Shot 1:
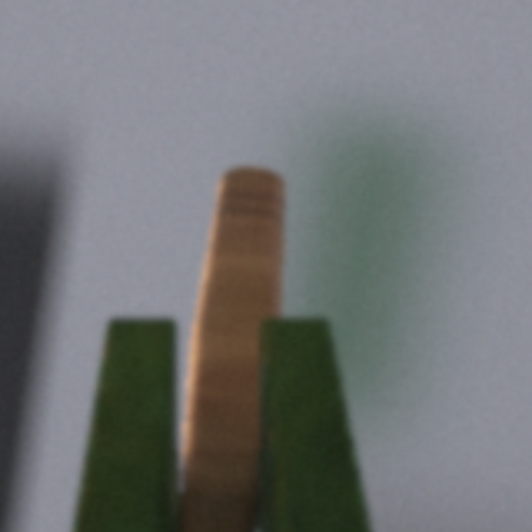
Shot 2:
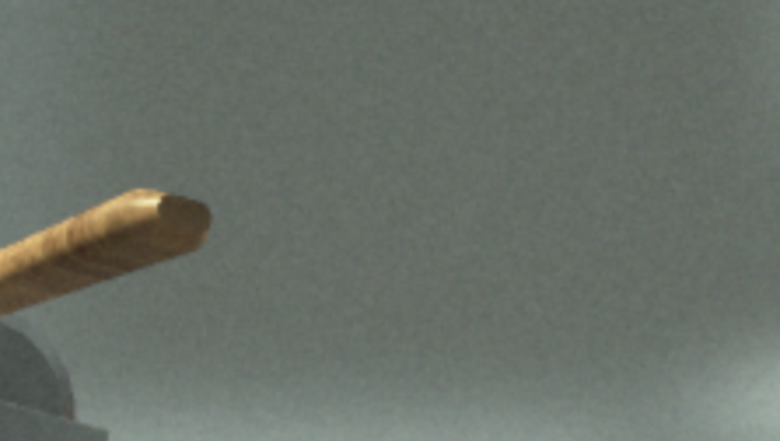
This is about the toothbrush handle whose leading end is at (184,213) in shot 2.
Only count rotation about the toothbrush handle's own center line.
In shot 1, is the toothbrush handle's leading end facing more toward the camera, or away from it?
away
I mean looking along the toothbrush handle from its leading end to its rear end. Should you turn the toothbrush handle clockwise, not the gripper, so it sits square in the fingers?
yes
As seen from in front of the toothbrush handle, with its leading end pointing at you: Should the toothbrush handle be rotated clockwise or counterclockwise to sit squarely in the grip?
clockwise
